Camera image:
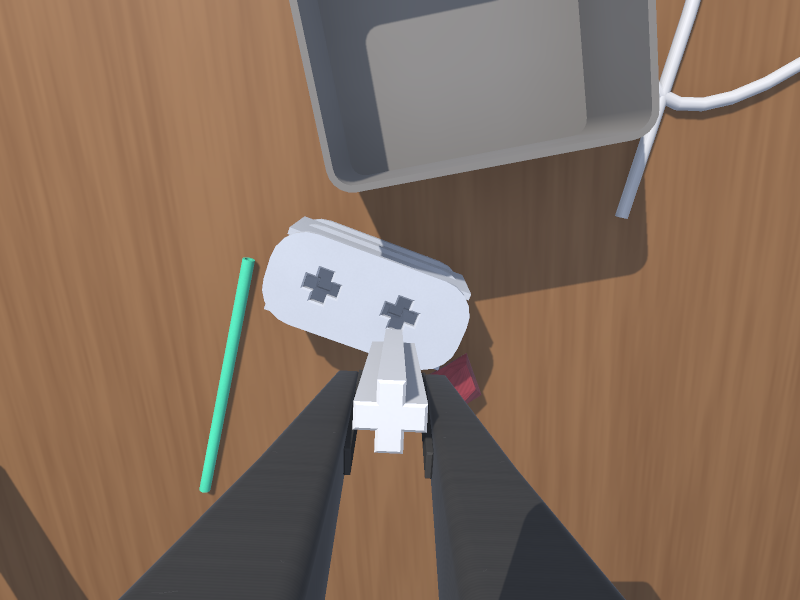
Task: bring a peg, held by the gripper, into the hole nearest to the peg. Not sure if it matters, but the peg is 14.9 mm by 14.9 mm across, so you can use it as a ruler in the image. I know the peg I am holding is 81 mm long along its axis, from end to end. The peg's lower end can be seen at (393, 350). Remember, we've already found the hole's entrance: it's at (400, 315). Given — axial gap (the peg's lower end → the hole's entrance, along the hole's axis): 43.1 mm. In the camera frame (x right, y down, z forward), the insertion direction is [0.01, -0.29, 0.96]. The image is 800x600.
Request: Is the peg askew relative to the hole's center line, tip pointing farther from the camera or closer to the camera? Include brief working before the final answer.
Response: If it were straight, the peg would be seen about 22° from end-on
It's seen about 10° from end-on
Its back end leans 22 - 10 = 12° closer to the camera, so its tip points farther from the camera
Answer: farther
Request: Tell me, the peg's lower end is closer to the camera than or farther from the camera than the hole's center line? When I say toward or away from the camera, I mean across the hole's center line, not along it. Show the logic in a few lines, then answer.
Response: Tip at (393, 350), hole at (400, 315)
Gap along the axis ≈ 43.1 mm
Pushed straight in, it lands at (394, 312)
Its miss has a component of 2.5 px closer to the camera
Scale that way ≈ 2.19 px/mm
Offset = 2.5 / 2.19 = 1.1 mm
Answer: closer
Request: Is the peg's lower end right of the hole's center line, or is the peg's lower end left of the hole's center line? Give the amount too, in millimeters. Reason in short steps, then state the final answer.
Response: Tip at (393, 350), hole at (400, 315)
Gap along the axis ≈ 43.1 mm
Pushed straight in, it lands at (394, 312)
Its miss has a component of 5.2 px left
Scale that way ≈ 2.3 px/mm
Offset = 5.2 / 2.3 = 2.3 mm
Answer: 2.3 mm left
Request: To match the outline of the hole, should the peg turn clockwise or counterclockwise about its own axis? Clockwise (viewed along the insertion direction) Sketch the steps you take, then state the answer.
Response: Across its tip, its midline runs from (373, 349) to (412, 350)
Matched to the hole, that would run from (375, 343) to (411, 356)
So it's rolled about 18° counterclockwise
Answer: clockwise
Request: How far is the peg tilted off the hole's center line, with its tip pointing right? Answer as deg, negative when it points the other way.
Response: 0
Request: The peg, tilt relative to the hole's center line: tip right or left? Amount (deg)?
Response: 0 deg
